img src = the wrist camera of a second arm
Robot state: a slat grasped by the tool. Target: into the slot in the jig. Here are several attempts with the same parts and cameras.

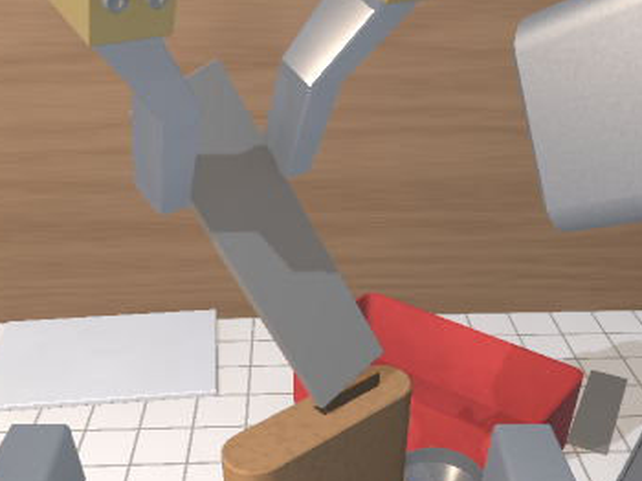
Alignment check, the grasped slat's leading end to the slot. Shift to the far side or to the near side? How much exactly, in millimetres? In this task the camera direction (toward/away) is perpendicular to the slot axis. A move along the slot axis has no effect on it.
far side, 4.0 mm
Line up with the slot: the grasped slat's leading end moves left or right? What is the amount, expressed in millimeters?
right, 0.9 mm
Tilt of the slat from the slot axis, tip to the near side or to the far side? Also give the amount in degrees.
near side, 7°
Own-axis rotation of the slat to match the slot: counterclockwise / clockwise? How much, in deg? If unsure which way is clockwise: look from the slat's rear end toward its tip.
0°
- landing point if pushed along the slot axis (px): (350, 399)
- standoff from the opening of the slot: 8.1 mm

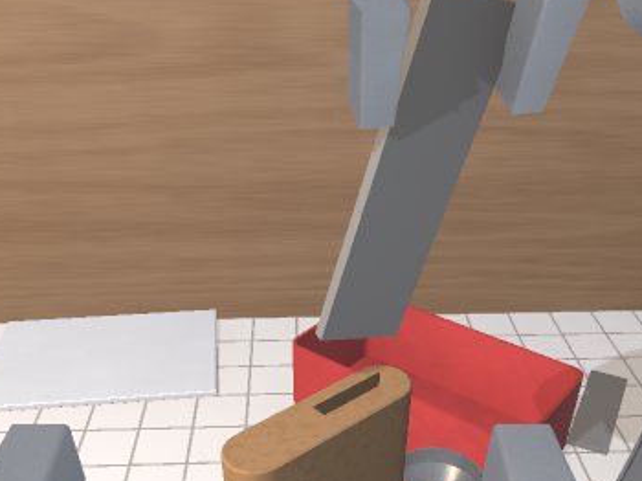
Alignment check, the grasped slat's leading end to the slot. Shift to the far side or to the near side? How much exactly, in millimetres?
near side, 2.2 mm
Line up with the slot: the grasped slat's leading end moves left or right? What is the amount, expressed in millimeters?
left, 0.5 mm
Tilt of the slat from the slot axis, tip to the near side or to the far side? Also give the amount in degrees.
near side, 2°
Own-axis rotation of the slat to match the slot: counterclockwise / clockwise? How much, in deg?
counterclockwise, 13°
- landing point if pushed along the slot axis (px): (354, 388)
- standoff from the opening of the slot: 20.2 mm

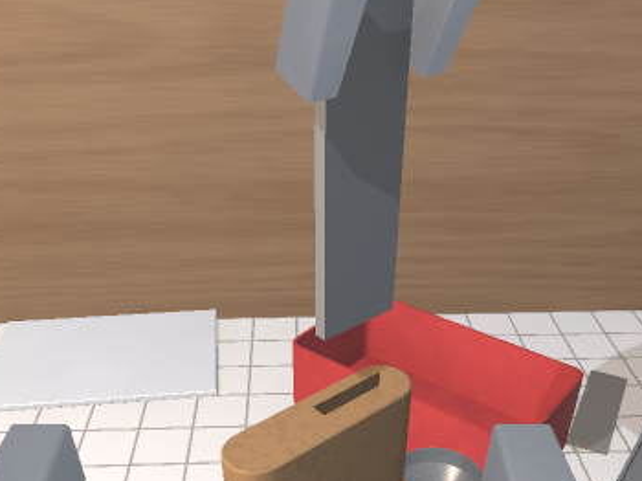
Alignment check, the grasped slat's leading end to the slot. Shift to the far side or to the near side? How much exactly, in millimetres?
0.0 mm
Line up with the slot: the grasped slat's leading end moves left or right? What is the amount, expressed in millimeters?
0.0 mm
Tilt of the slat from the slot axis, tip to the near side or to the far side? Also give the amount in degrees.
0°
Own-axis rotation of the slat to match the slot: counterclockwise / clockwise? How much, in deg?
0°
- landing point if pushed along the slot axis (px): (353, 392)
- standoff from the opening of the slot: 26.3 mm

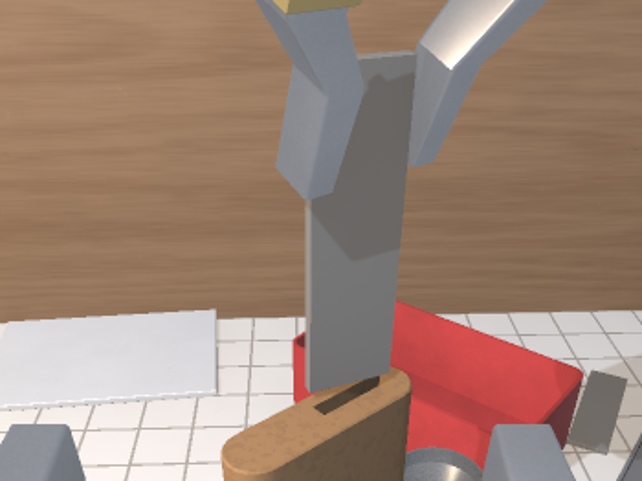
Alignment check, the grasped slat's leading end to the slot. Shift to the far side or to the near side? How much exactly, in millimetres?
near side, 1.8 mm
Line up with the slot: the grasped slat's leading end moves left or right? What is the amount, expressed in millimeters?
right, 1.8 mm
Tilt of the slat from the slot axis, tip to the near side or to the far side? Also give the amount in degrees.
far side, 1°
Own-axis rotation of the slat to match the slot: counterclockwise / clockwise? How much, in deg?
counterclockwise, 17°
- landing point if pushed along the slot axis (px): (347, 389)
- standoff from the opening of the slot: 3.5 mm

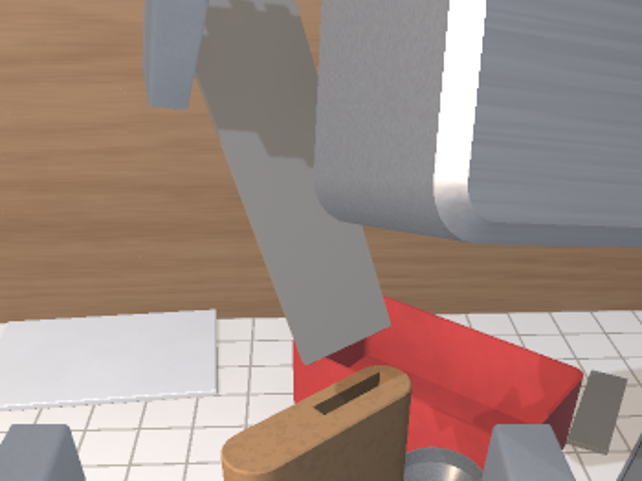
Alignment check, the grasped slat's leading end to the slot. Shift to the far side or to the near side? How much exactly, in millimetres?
far side, 9.1 mm
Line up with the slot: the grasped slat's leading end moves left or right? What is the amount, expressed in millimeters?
right, 2.3 mm
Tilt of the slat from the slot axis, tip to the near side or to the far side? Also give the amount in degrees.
near side, 5°
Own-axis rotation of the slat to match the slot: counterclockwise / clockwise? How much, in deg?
counterclockwise, 19°
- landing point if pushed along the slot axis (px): (345, 409)
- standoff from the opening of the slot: 24.3 mm

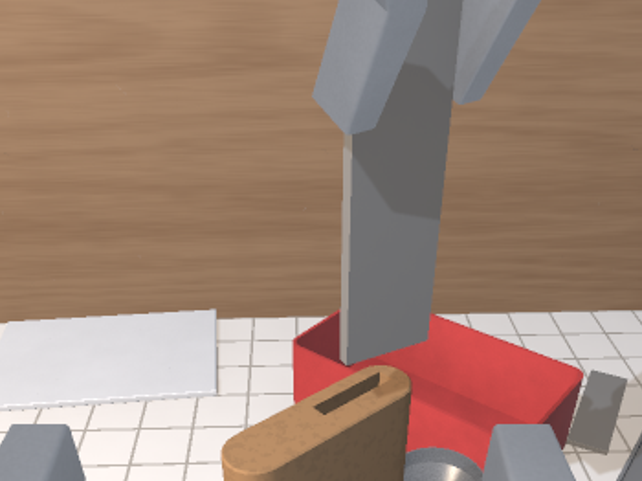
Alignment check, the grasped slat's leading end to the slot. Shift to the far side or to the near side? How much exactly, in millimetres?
far side, 8.8 mm
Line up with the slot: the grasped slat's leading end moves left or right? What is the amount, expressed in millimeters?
left, 9.0 mm
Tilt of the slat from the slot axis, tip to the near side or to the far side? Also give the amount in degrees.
0°
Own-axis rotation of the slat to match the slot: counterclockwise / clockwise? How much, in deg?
counterclockwise, 12°
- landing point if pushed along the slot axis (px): (380, 410)
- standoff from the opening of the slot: 22.5 mm

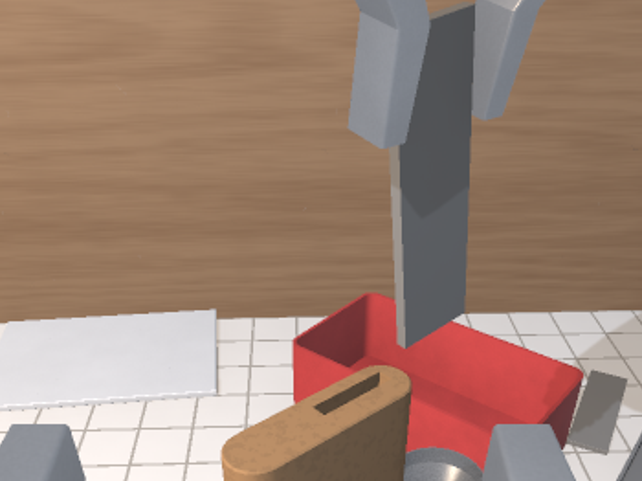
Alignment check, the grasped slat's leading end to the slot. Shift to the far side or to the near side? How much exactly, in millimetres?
near side, 24.4 mm
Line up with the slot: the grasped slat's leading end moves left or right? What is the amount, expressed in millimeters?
left, 24.2 mm
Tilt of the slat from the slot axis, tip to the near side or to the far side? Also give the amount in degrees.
far side, 6°
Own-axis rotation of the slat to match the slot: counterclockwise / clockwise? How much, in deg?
counterclockwise, 3°
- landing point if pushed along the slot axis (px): (428, 355)
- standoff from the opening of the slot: 11.0 mm

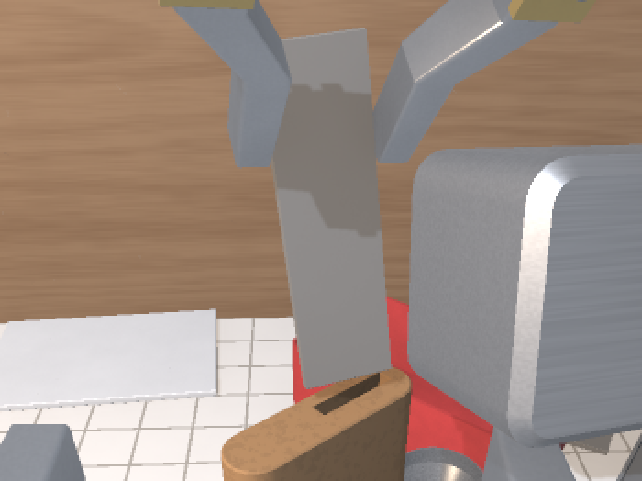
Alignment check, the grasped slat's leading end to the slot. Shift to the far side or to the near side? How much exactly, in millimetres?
far side, 2.2 mm
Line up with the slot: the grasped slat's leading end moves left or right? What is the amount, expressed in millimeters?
right, 1.9 mm
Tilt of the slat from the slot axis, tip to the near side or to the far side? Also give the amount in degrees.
near side, 6°
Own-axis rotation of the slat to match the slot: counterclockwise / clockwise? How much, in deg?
counterclockwise, 24°
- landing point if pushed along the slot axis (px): (347, 396)
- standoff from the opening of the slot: 7.7 mm
